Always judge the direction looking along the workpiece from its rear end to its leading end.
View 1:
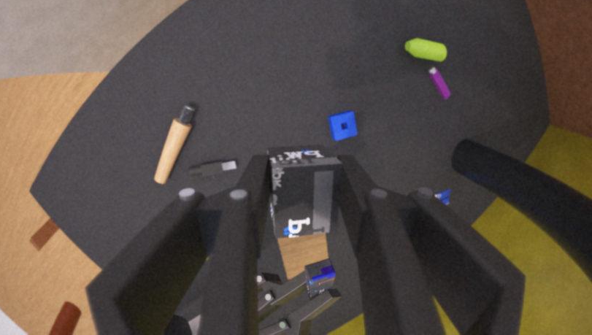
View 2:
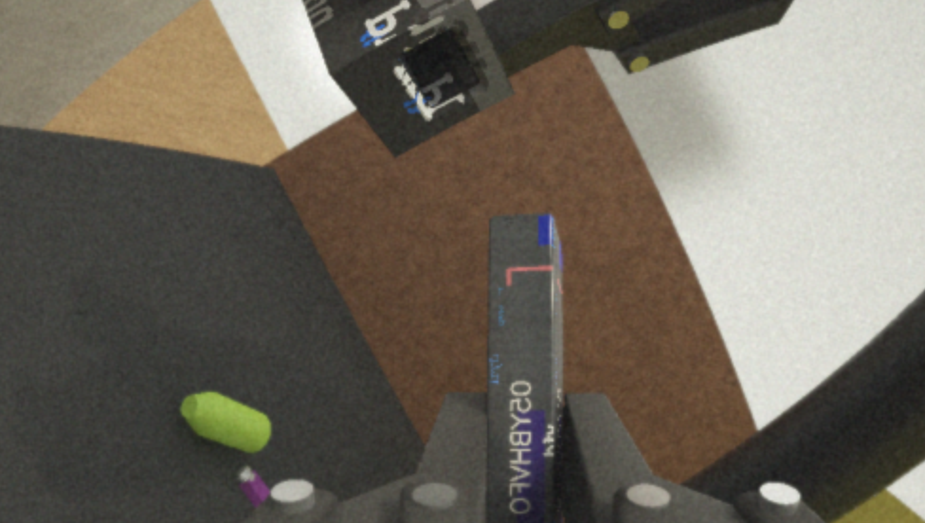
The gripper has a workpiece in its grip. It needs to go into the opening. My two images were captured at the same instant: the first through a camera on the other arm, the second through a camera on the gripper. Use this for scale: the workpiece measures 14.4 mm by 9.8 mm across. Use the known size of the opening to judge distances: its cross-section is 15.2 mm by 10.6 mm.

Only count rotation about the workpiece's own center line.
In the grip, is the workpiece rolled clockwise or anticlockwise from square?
anticlockwise
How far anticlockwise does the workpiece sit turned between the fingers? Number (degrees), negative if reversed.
11
